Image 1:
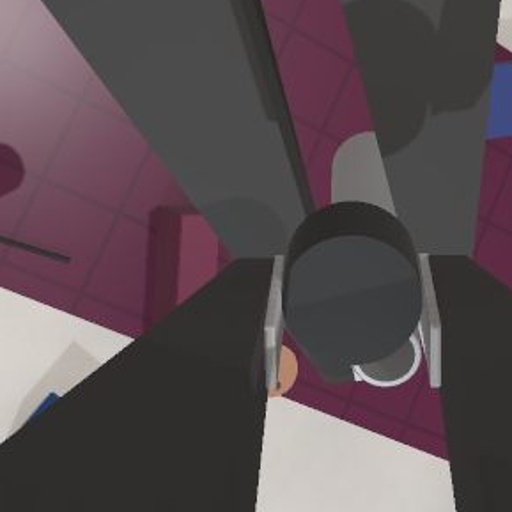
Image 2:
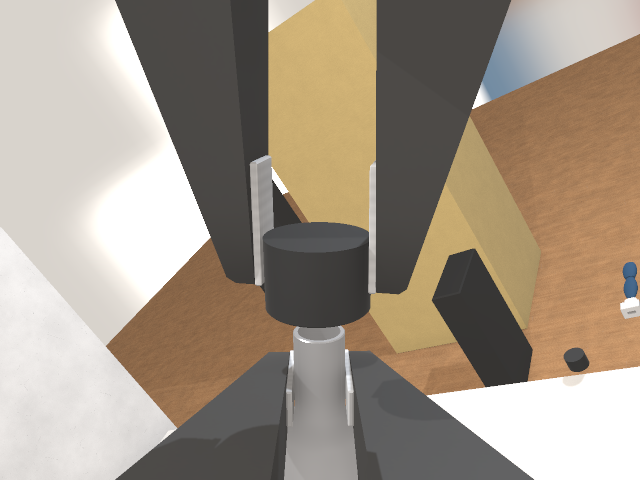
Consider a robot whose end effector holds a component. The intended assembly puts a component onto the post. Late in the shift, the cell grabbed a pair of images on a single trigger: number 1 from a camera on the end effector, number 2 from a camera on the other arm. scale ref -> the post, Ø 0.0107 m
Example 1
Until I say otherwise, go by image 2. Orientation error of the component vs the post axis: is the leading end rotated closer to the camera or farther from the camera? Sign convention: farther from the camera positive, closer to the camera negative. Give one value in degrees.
0
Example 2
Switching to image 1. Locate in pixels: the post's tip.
(385, 355)
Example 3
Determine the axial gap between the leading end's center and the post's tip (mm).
15 mm
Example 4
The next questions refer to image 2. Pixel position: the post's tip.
(319, 330)
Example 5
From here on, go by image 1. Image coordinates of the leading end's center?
(351, 261)
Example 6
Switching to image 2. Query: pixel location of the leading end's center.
(318, 306)
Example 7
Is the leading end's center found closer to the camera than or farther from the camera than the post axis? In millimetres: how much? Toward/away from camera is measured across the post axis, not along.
closer, 22 mm
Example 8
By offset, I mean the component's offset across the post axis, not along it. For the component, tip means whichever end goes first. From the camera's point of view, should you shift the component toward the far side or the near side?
The far side
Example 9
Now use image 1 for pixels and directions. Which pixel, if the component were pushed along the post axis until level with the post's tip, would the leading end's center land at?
(350, 219)
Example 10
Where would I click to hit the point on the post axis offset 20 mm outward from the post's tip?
(391, 431)
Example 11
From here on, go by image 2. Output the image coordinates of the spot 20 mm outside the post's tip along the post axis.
(317, 237)
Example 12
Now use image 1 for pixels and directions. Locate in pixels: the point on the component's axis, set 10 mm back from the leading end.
(351, 295)
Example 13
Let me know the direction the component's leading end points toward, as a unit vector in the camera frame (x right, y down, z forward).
[0.01, -0.24, 0.97]
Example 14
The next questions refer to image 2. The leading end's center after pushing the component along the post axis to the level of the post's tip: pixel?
(319, 388)
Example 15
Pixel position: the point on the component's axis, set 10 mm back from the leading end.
(317, 246)
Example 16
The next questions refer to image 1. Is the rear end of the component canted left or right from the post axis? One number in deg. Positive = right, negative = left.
0
